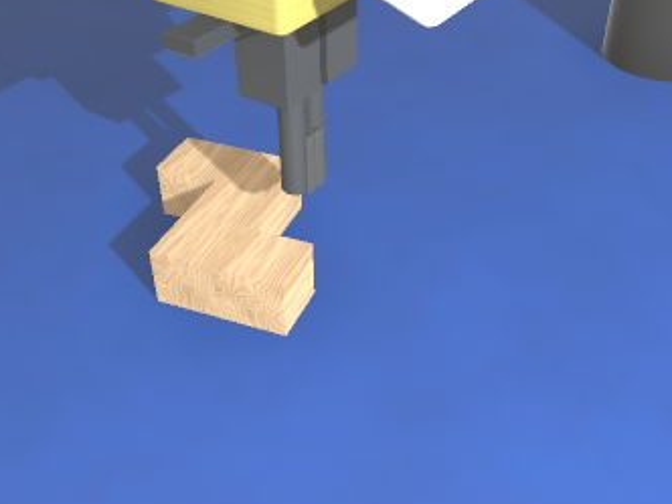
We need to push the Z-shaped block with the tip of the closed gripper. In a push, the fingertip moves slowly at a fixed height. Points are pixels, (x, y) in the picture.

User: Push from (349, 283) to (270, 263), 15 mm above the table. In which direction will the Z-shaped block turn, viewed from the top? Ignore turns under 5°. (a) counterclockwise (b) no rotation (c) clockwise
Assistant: c
